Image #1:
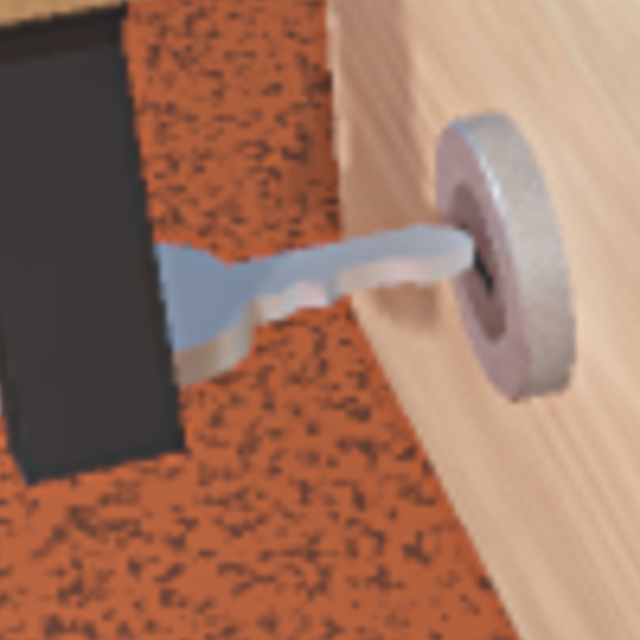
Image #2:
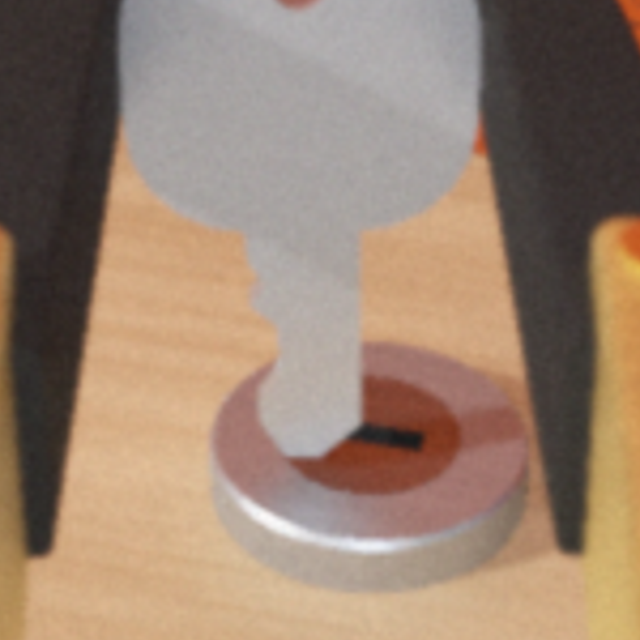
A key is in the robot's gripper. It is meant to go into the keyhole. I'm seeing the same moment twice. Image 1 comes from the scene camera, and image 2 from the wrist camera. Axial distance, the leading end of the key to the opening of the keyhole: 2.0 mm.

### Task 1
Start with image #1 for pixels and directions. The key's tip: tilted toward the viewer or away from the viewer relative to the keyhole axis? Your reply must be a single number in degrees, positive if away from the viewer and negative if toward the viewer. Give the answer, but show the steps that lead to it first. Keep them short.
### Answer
If it were straight, the key would be seen about 77° from end-on
It's seen about 77° from end-on
Its rear end leans 77 - 77 = 0°
=> 0
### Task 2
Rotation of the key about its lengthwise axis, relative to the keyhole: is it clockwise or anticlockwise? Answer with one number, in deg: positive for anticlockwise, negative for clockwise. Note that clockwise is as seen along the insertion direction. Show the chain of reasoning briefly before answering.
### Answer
Across its tip, its midline runs from (467, 234) to (470, 258)
Matched to the keyhole, that would run from (468, 236) to (469, 257)
So it's rolled about 15° anticlockwise
=> 15
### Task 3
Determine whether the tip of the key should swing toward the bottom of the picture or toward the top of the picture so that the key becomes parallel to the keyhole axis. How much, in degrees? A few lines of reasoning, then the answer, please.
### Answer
Tip at (469, 246)
20 mm back along its center line: (244, 294)
If it were straight, that would be at (244, 294)
The difference has a component of 0.0 px toward the top of the picture
At about 11.79 px/mm, that's 0.0 / 11.79 = 0.0 mm
Its rear end leans asin(0.0 / 20) = 0° that way
=> 0 degrees
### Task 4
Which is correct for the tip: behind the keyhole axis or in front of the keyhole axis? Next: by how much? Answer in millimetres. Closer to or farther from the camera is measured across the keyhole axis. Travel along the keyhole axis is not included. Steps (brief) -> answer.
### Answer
Image #1: tip at (469, 246), keyhole at (478, 263)
Image #2: tip at (303, 446), keyhole at (368, 433)
Let g be the gap along the axis, d the offset away from image #1's camera, and s the offset downward in image #1
s ≈ -1.6 mm
In image #1 it looks 0.4 mm out along the axis: 0.97 g + 0.23 d = 0.4
In image #2 it looks -5.1 mm across the axis (right is positive): 0.9 d - 0.43 s = -5.1
Solving: g = 1.9 mm, d = -6.4 mm
=> in front, 6.4 mm
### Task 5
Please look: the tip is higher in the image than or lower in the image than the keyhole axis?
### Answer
higher
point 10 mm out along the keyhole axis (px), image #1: (369, 286)
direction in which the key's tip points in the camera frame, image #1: [0.91, -0.23, 0.35]
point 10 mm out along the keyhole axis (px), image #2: (369, 330)
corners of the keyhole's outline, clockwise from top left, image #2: (318, 415), (426, 433), (420, 452), (310, 434)
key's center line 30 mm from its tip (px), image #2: (300, 109)
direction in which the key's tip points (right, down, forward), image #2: [0.02, 0.91, 0.41]
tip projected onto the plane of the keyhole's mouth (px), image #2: (303, 467)
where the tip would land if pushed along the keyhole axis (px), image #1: (491, 242)
